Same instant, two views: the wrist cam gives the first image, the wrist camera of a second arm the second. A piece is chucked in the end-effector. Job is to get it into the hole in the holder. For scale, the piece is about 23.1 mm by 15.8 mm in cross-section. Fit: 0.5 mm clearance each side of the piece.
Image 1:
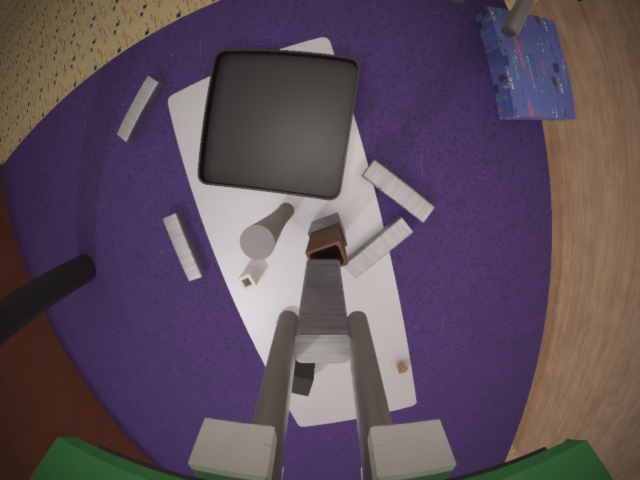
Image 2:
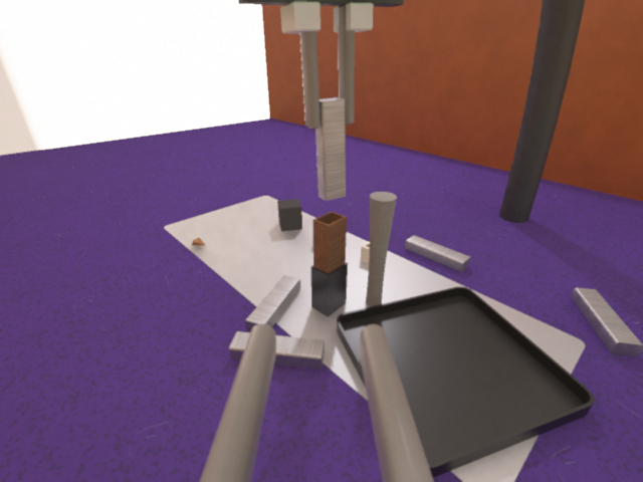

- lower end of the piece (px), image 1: x=323, y=270
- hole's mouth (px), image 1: x=326, y=258
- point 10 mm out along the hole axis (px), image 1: x=326, y=263
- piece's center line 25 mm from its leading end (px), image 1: x=322, y=286
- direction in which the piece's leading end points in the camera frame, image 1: [-0.01, -0.31, 0.95]
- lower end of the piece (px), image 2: x=332, y=195
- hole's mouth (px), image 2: x=330, y=218
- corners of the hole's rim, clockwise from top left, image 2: x=315, y=219, x=331, y=212, x=344, y=216, x=328, y=224
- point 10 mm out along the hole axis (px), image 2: x=330, y=208
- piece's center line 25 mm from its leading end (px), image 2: x=331, y=170
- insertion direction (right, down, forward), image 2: [0.00, 0.87, 0.49]
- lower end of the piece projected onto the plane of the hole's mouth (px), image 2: x=331, y=217
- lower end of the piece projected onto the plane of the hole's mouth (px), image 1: x=323, y=259

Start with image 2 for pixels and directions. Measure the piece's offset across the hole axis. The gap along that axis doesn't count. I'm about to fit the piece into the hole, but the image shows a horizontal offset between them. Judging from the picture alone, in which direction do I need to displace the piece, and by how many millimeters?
Left, 1.8 mm.

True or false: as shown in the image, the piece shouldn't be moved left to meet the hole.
False

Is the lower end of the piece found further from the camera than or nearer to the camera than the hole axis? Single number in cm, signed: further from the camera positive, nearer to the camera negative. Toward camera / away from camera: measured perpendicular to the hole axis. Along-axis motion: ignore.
0.12

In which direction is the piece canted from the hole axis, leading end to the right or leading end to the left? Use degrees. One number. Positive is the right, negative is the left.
2

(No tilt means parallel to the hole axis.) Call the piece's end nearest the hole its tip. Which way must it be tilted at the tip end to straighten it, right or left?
left

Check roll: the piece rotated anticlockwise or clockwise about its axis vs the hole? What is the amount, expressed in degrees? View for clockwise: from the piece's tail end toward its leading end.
21° clockwise

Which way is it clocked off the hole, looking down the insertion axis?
Clockwise

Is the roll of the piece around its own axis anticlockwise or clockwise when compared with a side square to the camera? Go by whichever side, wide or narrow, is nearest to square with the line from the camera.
anticlockwise

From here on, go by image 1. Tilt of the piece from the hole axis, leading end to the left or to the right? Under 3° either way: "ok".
ok

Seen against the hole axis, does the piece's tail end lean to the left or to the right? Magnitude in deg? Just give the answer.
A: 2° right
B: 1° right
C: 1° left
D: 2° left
A
